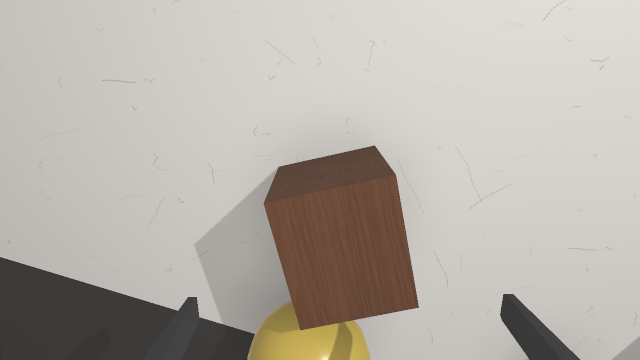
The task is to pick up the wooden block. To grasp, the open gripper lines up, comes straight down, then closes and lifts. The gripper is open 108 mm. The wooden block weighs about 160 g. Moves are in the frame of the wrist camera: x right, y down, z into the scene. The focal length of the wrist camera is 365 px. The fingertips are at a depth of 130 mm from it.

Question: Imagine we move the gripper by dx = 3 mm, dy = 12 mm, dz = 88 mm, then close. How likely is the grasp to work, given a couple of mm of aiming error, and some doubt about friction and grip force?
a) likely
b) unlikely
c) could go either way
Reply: c

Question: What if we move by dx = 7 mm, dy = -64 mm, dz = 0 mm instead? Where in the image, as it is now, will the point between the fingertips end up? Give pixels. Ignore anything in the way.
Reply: (370, 124)

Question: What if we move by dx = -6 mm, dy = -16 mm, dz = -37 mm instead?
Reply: (338, 291)

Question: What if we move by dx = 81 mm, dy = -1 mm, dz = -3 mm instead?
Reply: (582, 306)

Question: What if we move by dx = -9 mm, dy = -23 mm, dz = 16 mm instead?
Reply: (324, 235)

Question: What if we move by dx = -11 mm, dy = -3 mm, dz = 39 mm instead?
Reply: (319, 271)

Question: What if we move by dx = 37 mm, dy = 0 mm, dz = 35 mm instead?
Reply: (425, 279)

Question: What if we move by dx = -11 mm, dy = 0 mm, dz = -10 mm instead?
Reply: (318, 316)

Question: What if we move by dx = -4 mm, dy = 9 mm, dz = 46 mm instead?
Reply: (333, 292)
